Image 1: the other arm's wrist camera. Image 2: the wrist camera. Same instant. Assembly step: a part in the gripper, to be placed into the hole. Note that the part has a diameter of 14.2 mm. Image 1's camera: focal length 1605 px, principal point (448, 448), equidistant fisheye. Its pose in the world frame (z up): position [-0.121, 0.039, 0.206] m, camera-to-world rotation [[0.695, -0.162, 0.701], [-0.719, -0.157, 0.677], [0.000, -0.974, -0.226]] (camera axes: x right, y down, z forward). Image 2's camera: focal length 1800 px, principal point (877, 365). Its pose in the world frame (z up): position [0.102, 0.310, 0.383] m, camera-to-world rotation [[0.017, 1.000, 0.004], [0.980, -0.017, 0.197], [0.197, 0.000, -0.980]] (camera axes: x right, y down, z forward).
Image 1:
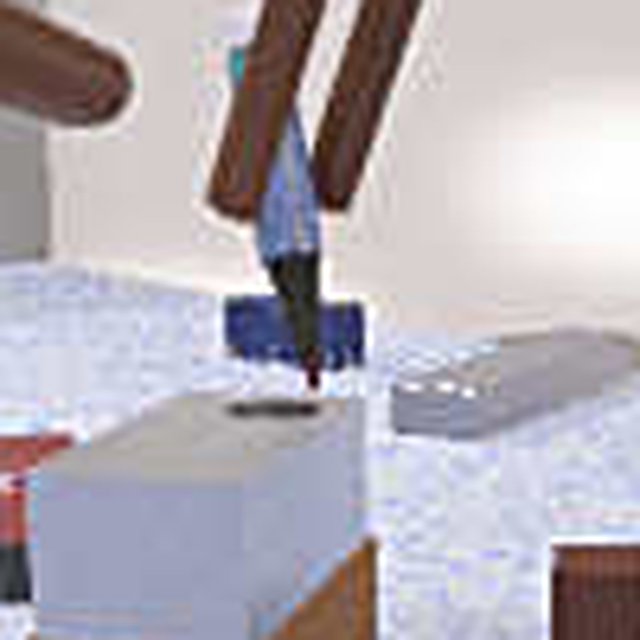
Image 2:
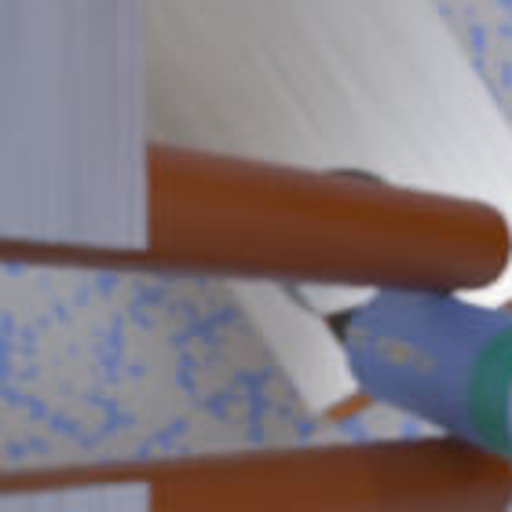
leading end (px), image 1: (314, 393)
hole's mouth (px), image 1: (272, 410)
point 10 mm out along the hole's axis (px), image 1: (271, 362)
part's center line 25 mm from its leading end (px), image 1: (295, 279)
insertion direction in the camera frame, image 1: [0.00, 0.97, 0.23]
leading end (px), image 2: (327, 318)
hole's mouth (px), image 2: (345, 244)
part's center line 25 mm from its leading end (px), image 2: (393, 341)
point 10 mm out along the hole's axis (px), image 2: (337, 239)
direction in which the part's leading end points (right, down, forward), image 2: [-0.56, -0.13, 0.82]
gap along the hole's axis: 2.4 mm
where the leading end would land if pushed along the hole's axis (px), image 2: (329, 319)
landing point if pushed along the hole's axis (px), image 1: (315, 404)
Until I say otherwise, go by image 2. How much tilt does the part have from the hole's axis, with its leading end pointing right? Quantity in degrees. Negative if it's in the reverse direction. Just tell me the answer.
-22.7
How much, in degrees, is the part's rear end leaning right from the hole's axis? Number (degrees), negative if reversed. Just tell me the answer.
22.7
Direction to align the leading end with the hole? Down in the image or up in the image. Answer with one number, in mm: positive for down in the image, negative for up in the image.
-9.7
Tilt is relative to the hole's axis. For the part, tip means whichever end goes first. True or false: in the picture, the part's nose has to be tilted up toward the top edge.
False
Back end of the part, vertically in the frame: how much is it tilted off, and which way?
7.4°, down
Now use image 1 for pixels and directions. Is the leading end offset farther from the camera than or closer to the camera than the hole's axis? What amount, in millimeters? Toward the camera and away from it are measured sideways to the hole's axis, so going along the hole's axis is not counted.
4.7 mm farther
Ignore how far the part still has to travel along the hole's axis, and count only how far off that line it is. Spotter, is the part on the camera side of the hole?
No
